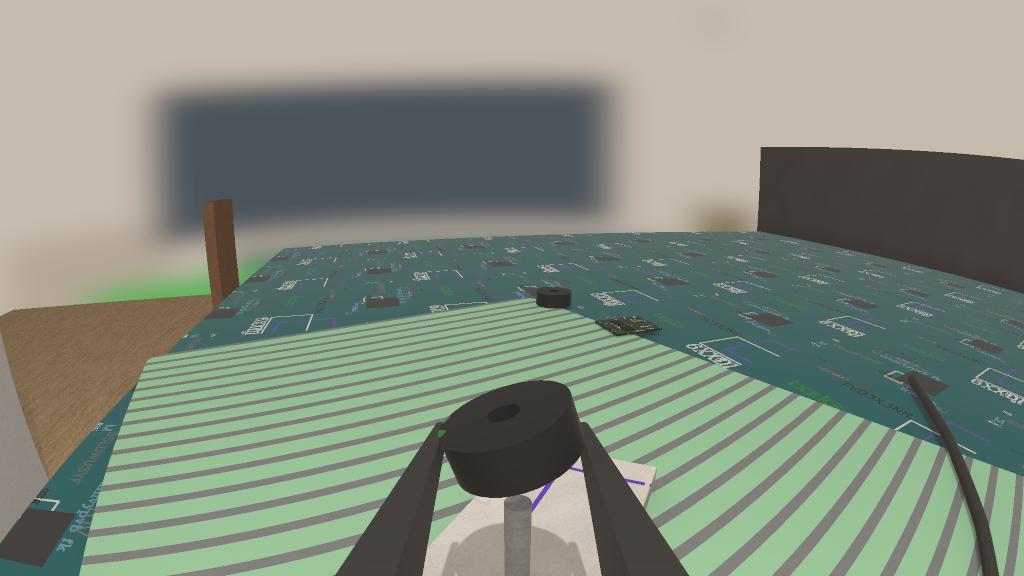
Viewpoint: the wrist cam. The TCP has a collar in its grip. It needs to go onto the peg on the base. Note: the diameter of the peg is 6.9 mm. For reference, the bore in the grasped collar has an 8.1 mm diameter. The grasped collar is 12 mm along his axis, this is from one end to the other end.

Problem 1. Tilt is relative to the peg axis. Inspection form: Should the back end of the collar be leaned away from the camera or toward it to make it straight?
The back end should be leaned 2.0° toward the camera.
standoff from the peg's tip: 13.5 mm

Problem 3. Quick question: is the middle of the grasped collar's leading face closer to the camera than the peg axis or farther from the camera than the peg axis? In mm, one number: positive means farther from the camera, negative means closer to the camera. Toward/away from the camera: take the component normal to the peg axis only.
1.0

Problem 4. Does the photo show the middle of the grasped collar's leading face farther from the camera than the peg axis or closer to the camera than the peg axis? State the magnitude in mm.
1.0 mm farther
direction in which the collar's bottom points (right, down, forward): [0.31, 0.93, 0.18]
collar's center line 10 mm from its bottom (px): (506, 420)

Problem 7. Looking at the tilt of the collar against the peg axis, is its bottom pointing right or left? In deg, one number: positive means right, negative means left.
18.1

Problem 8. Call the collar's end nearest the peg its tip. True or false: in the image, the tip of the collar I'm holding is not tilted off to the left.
True
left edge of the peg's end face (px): (503, 502)
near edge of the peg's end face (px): (517, 511)

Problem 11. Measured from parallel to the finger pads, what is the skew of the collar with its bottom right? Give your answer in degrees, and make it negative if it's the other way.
18.1
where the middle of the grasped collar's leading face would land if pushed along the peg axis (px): (519, 500)
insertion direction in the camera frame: [0.00, 0.97, 0.23]
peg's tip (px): (517, 502)
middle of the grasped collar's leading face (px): (520, 456)
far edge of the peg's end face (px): (517, 494)
